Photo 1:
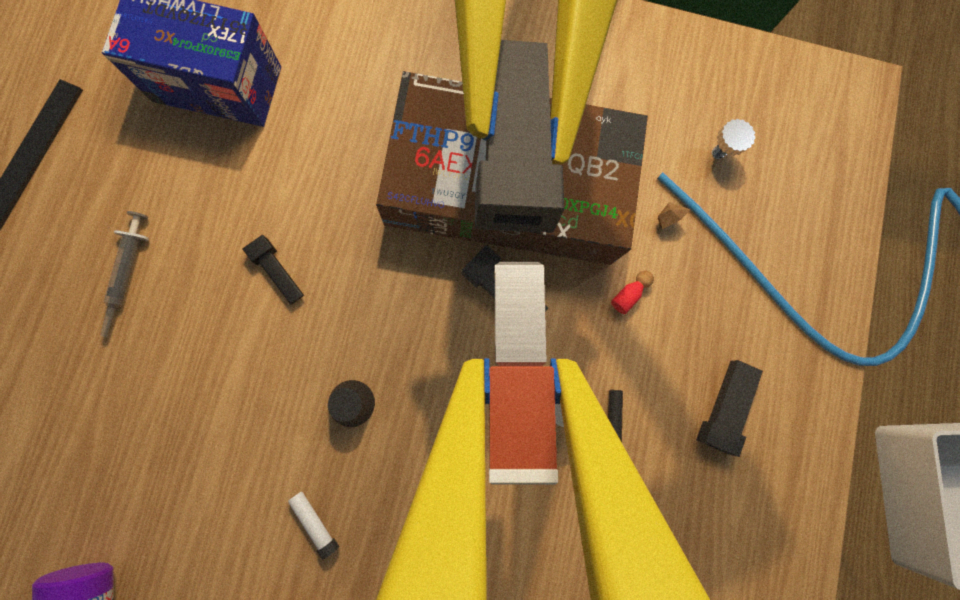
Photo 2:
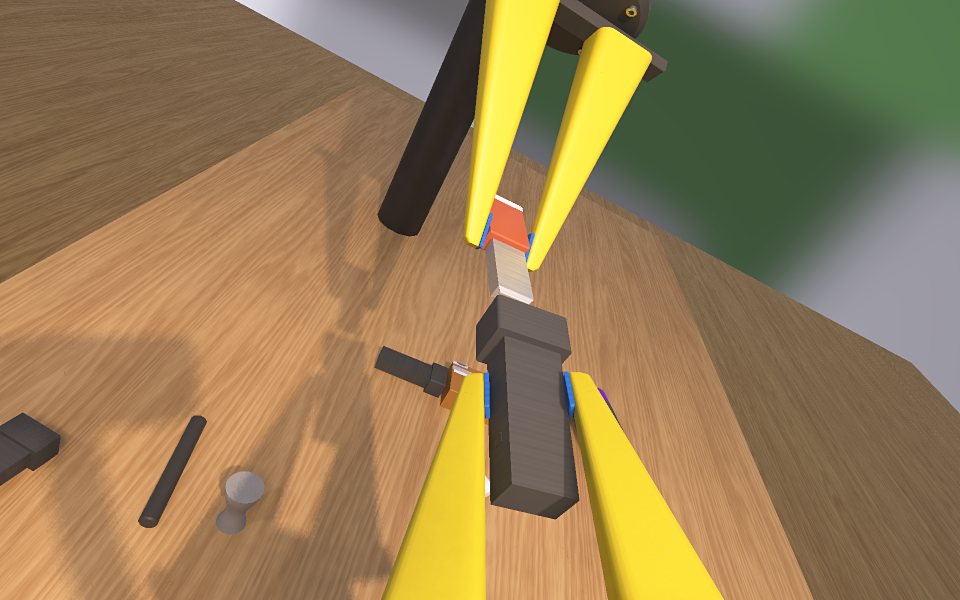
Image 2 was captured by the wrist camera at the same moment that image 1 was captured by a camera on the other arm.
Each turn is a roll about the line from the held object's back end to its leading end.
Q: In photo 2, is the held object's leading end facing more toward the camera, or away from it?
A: away
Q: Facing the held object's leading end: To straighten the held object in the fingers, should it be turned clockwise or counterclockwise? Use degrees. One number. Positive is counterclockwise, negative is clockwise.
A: -27
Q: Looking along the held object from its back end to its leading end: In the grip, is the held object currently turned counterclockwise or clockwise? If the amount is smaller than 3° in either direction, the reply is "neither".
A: clockwise
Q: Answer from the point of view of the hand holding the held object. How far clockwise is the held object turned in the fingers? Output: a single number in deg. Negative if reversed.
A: +27
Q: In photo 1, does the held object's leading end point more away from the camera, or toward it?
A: toward
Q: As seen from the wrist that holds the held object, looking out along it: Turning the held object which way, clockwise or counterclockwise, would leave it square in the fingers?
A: counterclockwise
